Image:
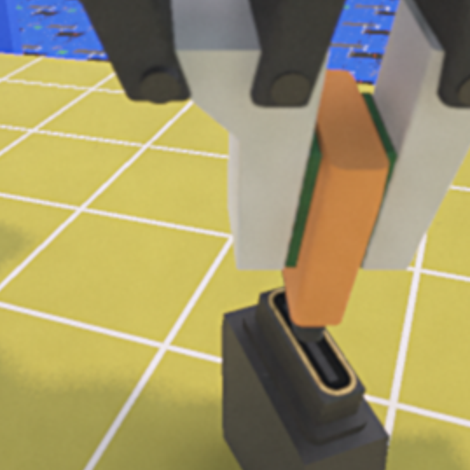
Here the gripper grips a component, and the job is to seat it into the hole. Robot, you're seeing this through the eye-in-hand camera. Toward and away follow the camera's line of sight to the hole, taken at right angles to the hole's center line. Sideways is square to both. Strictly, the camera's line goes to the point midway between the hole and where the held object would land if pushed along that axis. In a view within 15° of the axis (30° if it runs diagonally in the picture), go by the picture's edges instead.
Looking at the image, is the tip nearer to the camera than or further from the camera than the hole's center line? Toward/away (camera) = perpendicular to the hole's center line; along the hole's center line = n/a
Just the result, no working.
further
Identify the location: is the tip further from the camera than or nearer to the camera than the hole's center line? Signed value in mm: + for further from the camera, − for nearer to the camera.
4
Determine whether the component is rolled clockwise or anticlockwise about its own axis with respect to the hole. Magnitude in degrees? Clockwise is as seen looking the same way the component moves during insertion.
clockwise, 19°
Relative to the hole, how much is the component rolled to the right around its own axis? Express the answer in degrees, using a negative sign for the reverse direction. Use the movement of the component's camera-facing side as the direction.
-19
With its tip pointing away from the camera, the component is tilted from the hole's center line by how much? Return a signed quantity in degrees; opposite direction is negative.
2
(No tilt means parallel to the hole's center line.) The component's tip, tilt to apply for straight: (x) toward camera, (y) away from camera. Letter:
x
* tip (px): [299, 291]
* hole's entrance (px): [310, 337]
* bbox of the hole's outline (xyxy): [272, 290, 351, 391]
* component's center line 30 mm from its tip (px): [330, 163]
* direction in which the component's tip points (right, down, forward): [-0.02, 0.75, 0.66]
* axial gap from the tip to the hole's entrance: 6 mm
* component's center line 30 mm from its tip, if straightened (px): [333, 160]
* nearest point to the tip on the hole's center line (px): [315, 317]
